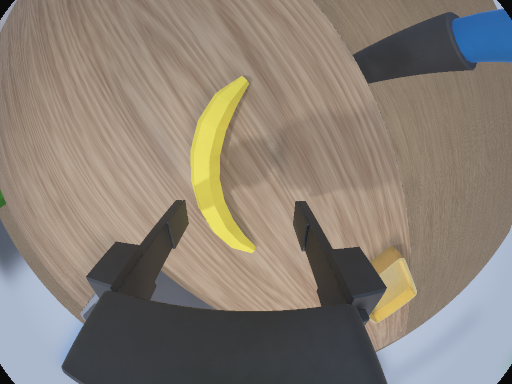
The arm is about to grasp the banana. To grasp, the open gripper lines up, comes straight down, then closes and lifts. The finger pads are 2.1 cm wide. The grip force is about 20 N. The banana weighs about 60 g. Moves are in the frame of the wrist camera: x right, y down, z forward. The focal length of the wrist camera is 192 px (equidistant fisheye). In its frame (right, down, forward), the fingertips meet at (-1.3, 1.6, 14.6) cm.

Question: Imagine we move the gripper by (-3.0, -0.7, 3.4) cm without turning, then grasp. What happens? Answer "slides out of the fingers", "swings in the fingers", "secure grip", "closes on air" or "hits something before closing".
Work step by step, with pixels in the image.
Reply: Open fingertips: (171, 200) and (255, 201)
Their height above the table: 0.5 cm
Way in: clear.
The fingers overlap it by 1.8 cm from their tips.
Width at the pads: 3.1 cm
Once gripped, the pads press on it about 5° from head-on.
Weight: about 60 g
Center of mass: (215, 178), 2.5 cm horizontally from the middle of where it's gripped
The pads can hold that.
Answer: secure grip
